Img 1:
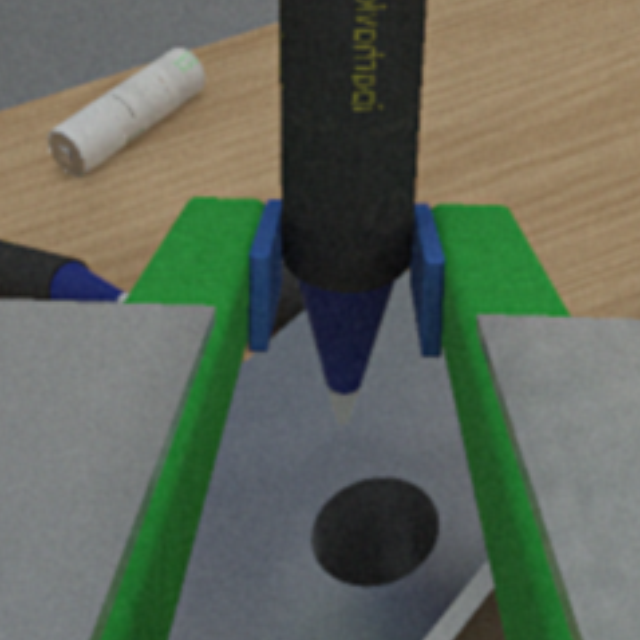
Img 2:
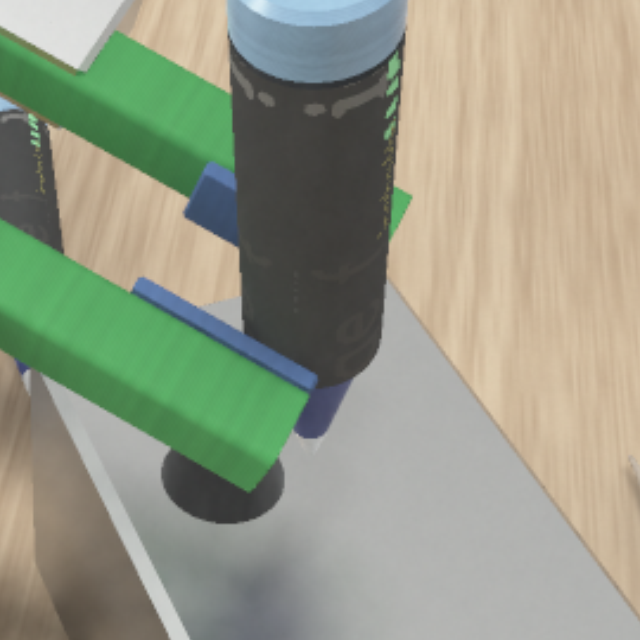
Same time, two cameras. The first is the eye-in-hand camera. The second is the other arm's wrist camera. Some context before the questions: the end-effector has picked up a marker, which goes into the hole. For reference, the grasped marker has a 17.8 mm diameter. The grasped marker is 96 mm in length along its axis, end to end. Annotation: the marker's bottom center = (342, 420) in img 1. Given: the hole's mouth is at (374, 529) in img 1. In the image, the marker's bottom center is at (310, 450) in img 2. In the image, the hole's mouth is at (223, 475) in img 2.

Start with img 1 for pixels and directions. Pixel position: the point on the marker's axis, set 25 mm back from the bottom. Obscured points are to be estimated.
(345, 287)

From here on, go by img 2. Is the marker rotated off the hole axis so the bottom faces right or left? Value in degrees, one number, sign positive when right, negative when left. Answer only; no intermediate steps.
5

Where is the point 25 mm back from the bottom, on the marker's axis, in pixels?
(311, 356)

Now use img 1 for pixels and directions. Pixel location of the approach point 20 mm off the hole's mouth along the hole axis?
(346, 426)

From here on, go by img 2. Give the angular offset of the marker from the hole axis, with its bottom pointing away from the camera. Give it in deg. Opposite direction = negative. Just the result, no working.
12

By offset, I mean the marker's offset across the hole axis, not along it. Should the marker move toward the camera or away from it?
away

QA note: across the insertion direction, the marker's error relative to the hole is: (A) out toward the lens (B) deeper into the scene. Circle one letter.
A

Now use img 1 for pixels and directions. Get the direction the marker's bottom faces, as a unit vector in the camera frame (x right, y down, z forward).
[0.00, 0.88, 0.47]

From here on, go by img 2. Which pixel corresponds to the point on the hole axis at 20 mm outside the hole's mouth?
(232, 384)

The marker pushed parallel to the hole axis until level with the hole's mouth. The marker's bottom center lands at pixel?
(303, 491)

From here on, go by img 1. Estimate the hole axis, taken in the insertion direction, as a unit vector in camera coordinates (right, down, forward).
[0.22, 0.87, 0.44]

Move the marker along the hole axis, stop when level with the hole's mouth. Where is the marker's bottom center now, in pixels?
(355, 466)

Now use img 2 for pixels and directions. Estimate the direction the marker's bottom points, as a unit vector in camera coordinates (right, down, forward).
[0.12, 0.53, 0.84]

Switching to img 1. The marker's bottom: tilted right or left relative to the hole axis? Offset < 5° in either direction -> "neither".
left
